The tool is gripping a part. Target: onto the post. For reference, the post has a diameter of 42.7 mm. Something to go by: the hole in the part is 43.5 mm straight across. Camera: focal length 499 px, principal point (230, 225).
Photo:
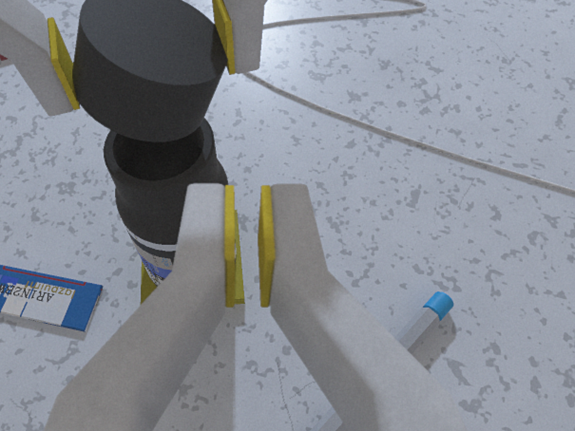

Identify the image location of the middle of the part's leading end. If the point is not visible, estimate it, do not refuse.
(141, 92)
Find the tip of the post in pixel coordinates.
(158, 142)
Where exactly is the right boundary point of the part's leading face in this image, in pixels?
(202, 96)
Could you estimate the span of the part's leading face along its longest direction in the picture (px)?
139 px
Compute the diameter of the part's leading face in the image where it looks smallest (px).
88 px
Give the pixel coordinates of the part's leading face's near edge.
(155, 142)
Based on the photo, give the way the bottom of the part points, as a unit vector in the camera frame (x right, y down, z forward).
[-0.34, 0.55, 0.76]
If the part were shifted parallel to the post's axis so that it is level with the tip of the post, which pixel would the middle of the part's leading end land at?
(152, 128)
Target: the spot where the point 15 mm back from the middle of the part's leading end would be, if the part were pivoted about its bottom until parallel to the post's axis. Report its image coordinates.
(131, 58)
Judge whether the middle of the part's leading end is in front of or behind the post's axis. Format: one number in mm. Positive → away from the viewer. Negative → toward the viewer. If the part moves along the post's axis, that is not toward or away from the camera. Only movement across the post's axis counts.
+8
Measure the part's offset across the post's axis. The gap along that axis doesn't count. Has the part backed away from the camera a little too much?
Yes
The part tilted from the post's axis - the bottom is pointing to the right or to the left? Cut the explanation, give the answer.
left
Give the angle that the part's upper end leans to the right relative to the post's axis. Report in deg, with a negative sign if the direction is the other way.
+24
